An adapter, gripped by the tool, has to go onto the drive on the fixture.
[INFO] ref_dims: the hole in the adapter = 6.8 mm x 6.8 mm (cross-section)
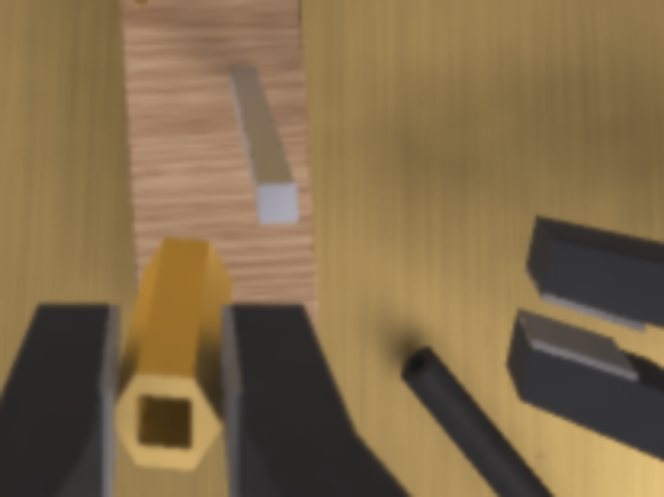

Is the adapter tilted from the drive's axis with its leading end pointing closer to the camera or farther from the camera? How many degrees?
5° closer

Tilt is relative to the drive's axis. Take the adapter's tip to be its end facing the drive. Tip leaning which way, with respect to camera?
Toward the camera.

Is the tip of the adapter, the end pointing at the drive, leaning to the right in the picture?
Yes

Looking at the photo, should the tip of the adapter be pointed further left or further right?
It should be pointed further left.

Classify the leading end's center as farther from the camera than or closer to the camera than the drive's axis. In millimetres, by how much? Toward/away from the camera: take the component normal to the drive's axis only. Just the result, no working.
4 mm farther

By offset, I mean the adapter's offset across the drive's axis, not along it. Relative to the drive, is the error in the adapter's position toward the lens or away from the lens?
Away from the lens

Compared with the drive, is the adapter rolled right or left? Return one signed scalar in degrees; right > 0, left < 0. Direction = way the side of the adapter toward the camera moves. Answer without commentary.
3

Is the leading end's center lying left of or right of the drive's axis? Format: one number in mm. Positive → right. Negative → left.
-16
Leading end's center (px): (187, 274)
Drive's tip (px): (277, 203)
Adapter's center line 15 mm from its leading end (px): (176, 343)
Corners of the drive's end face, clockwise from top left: (257, 185), (296, 183), (298, 221), (259, 224)
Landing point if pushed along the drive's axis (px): (186, 241)
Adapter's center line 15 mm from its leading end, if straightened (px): (189, 332)
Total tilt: 9°
